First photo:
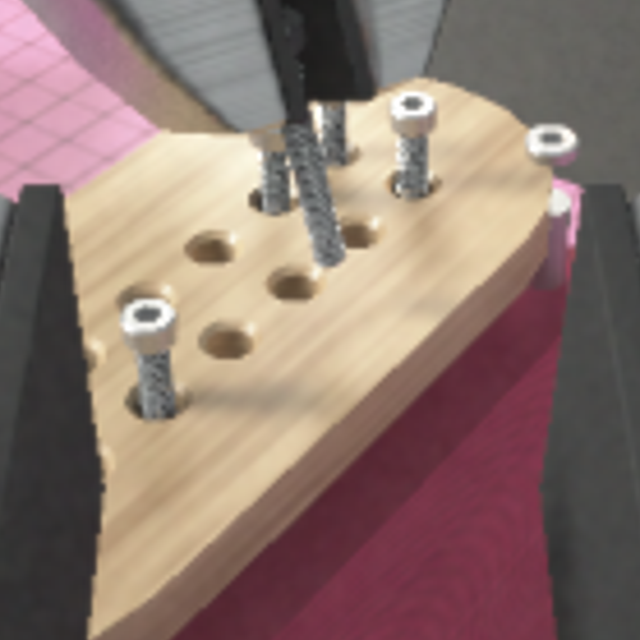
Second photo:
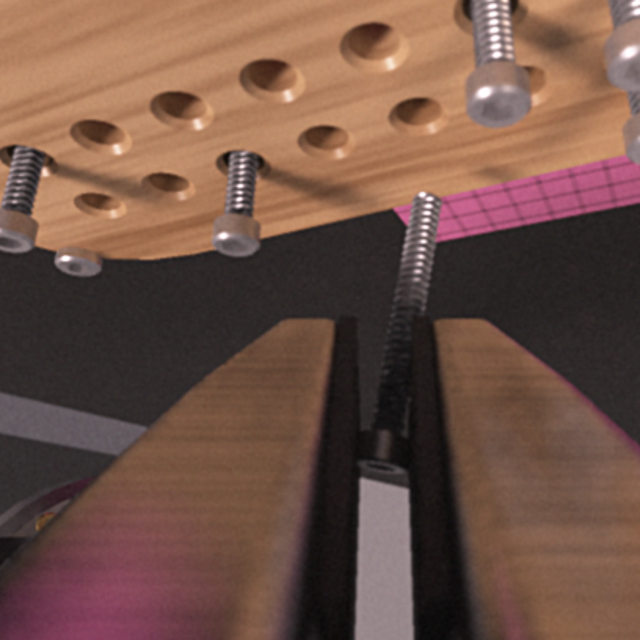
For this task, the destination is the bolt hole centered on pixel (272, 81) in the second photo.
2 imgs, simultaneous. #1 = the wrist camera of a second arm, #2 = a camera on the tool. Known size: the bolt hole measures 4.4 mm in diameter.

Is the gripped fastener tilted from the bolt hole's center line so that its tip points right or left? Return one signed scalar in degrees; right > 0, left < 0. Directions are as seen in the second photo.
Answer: 10

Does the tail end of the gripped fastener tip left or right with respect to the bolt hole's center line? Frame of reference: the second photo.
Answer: Left

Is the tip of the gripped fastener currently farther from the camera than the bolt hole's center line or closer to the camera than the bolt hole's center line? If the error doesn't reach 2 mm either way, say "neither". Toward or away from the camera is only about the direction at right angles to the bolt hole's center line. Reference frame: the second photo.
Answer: Farther

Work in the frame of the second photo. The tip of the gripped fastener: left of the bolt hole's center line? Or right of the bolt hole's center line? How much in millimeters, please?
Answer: Right, 14.5 mm

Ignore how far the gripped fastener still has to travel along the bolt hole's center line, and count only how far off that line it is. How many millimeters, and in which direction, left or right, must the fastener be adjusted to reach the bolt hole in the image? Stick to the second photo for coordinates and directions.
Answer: 14.5 mm, left
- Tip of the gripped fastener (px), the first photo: (330,258)
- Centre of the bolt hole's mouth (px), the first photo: (146,300)
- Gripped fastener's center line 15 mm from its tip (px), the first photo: (297,126)
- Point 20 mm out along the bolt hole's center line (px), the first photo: (126,117)
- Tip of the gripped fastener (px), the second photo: (427,199)
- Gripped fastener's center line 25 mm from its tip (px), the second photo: (382,458)
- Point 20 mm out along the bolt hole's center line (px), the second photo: (254,292)
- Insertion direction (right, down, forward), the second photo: [0.00, -0.91, 0.42]
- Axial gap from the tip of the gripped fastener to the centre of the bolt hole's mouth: 5.8 mm
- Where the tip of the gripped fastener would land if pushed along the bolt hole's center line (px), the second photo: (426,149)
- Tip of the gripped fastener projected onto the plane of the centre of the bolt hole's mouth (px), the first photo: (332,309)

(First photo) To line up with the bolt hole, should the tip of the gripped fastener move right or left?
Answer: Left

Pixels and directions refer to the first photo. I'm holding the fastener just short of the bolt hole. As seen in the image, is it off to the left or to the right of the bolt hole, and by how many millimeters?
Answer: To the right, 16.9 mm

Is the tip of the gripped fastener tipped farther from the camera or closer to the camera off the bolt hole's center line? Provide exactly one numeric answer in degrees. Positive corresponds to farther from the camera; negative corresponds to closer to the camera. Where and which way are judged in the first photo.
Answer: 4

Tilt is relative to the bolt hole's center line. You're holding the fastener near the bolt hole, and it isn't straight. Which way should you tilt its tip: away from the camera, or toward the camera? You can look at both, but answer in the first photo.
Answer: toward
